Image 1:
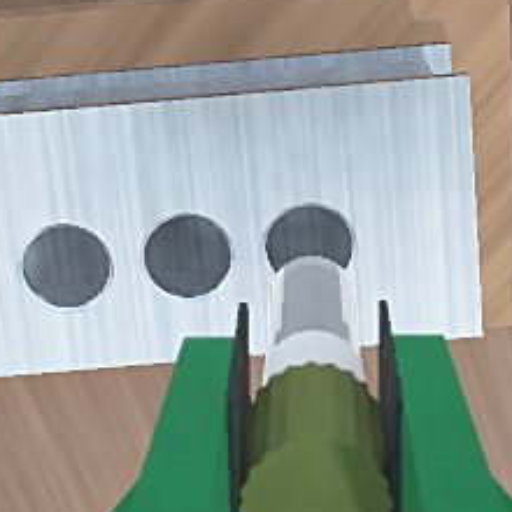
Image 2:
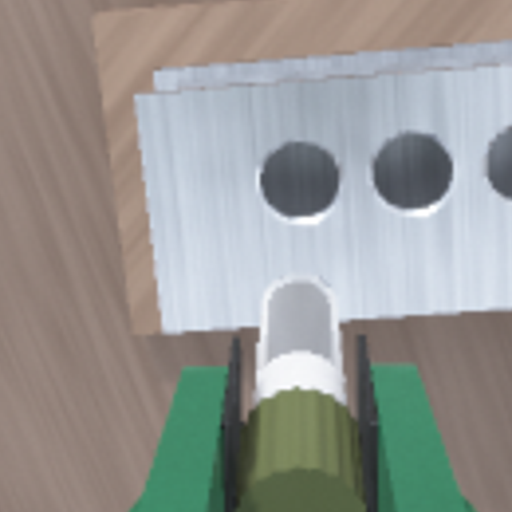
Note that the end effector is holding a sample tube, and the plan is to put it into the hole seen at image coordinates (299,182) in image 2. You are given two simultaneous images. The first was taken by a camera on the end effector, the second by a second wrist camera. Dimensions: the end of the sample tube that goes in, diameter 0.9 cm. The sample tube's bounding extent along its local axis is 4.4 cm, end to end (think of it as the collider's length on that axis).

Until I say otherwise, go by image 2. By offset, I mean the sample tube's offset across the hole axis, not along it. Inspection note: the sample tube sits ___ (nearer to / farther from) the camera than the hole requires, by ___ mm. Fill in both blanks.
Farther from, 6.5 mm
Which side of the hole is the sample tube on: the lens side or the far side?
the far side
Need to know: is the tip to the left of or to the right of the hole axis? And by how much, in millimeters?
0.5 mm right
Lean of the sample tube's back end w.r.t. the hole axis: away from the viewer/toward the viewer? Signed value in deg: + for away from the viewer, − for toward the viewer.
+2
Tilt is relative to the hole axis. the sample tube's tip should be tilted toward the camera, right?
no
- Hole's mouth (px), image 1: [309, 248]
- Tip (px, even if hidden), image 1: [311, 292]
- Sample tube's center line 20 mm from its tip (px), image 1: [313, 371]
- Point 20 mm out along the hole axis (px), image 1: [312, 311]
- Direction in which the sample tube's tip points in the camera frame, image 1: [0.00, -0.22, 0.97]
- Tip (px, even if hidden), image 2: [299, 304]
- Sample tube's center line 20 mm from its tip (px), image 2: [300, 386]
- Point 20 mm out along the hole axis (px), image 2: [298, 226]
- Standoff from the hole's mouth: 29.8 mm
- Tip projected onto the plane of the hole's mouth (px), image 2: [301, 226]
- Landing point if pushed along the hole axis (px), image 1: [307, 201]
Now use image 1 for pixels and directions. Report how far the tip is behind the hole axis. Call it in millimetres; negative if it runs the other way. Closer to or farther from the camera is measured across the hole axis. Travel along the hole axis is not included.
-6.5
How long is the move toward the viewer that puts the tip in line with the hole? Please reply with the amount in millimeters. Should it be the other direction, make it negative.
-6.5
